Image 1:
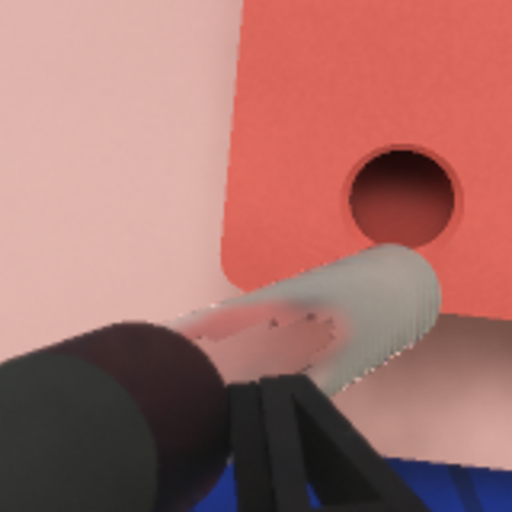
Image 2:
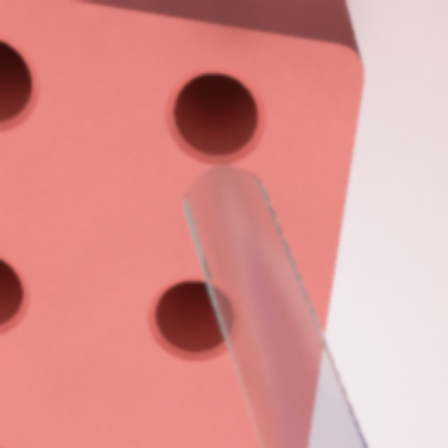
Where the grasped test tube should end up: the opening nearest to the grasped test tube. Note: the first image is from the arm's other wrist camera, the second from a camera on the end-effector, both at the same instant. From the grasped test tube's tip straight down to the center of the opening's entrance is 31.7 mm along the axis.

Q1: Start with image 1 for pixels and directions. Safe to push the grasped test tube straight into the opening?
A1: No. Tilt the grasped test tube's back end 11° to the right and 14° away from the viewer, pivoting on its tip. Shift the grasped test tube 1.5 mm to the right and 0.8 mm away from the viewer. Then slide it straight in.
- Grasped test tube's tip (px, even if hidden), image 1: (390, 295)
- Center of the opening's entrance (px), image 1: (402, 203)
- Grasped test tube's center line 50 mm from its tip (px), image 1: (248, 366)
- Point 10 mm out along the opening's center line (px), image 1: (403, 231)
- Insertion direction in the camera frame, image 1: [0.09, -0.28, 0.96]
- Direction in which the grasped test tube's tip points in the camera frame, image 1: [0.30, -0.04, 0.95]
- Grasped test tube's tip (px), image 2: (224, 199)
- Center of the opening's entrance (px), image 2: (216, 116)
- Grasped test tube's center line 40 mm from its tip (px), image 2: (304, 420)
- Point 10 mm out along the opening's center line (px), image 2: (214, 138)
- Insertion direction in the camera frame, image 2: [-0.12, -0.51, 0.85]
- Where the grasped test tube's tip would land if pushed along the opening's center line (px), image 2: (227, 123)
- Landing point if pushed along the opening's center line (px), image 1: (387, 196)
